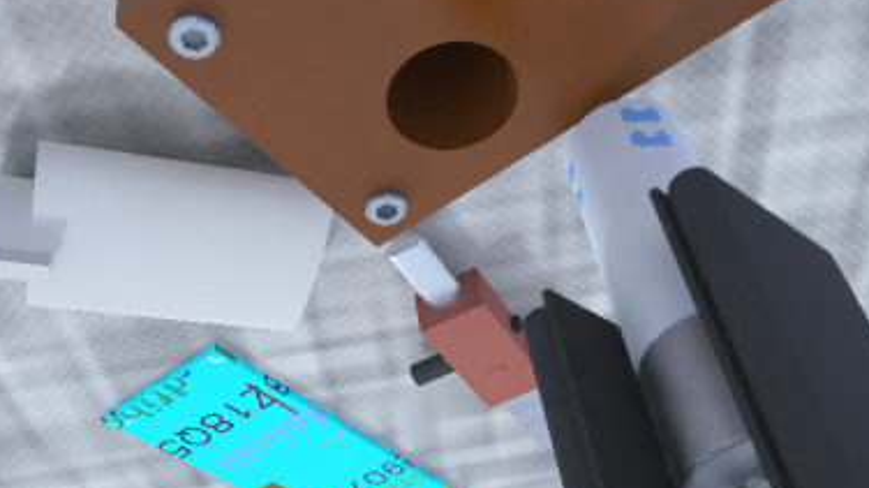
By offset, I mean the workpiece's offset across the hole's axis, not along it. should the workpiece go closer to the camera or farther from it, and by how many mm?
closer to the camera, 14 mm
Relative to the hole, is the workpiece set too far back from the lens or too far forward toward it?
Too far back from the lens, 14 mm.
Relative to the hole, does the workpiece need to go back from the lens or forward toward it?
Forward toward the lens, 14 mm.
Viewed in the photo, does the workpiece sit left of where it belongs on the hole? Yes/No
No
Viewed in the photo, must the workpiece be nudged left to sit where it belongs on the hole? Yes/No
Yes
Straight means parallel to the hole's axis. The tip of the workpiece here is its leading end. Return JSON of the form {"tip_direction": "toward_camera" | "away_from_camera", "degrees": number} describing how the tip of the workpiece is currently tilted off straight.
{"tip_direction": "away_from_camera", "degrees": 5}
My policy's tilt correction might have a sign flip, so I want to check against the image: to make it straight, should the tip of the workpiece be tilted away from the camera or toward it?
The tip should be tilted toward the camera.
